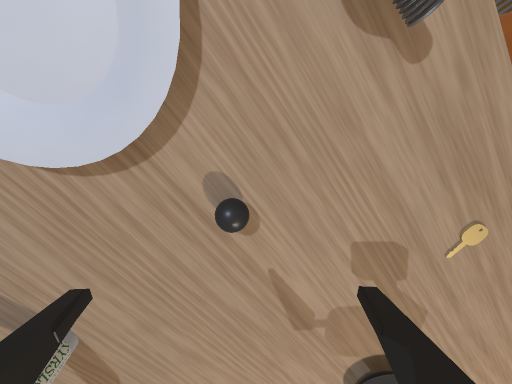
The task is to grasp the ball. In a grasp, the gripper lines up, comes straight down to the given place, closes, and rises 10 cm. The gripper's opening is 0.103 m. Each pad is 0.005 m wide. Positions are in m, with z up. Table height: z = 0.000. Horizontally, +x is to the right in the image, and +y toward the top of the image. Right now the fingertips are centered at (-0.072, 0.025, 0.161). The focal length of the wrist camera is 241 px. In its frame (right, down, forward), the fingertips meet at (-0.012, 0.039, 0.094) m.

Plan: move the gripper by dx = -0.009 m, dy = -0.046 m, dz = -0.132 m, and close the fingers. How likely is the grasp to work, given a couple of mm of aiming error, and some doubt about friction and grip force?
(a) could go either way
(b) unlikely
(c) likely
b

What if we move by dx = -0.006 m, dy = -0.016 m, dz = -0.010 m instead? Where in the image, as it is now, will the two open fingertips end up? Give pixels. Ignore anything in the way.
(101, 302) and (330, 300)

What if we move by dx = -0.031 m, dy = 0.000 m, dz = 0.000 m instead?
(10, 294) and (278, 291)

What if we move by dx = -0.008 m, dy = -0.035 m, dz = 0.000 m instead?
(95, 353) and (327, 350)

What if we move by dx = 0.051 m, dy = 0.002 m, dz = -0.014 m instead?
(227, 263) and (459, 261)

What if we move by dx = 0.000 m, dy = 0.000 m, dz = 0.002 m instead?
(88, 296) and (359, 294)

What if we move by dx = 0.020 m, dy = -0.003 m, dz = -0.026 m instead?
(166, 255) and (375, 254)

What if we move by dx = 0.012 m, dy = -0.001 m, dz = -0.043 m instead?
(161, 233) and (347, 232)

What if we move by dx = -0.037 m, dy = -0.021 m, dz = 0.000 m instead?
(14, 331) and (261, 329)
